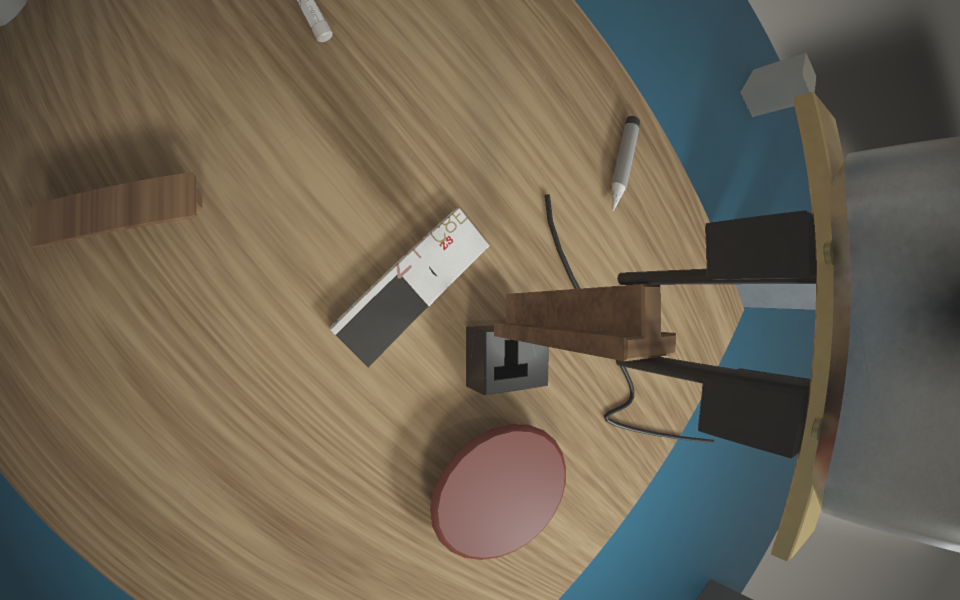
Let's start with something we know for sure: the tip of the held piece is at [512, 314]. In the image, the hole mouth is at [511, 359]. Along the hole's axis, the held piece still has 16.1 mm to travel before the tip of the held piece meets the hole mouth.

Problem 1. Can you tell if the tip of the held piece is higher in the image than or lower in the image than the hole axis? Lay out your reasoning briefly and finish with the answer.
Tip at [512, 314], hole at [511, 359]
Gap along the axis ≈ 16.1 mm
Pushed straight in, it lands at [498, 313]
Its miss has a component of 42.6 px toward the top of the picture
Scale that way ≈ 1.69 px/mm
Offset = 42.6 / 1.69 = 25.2 mm
Final answer: higher
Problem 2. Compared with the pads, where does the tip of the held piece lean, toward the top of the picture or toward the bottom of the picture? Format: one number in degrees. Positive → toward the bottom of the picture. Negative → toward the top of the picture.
2
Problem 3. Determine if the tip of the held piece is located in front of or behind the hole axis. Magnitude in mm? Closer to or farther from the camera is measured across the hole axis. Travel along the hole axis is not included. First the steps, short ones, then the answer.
Tip at [512, 314], hole at [511, 359]
Gap along the axis ≈ 16.1 mm
Pushed straight in, it lands at [498, 313]
Its miss has a component of 22.1 px toward the viewer
Scale that way ≈ 1.44 px/mm
Offset = 22.1 / 1.44 = 15.3 mm
Final answer: in front, 15.3 mm
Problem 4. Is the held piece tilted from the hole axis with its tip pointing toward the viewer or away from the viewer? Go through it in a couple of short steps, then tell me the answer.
If it were straight, the held piece would be seen about 32° from end-on
It's seen about 24° from end-on
Its back end leans 32 - 24 = 8° toward the viewer, so its tip points away from the viewer
Final answer: away
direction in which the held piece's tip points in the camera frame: [-0.32, 0.01, 0.95]
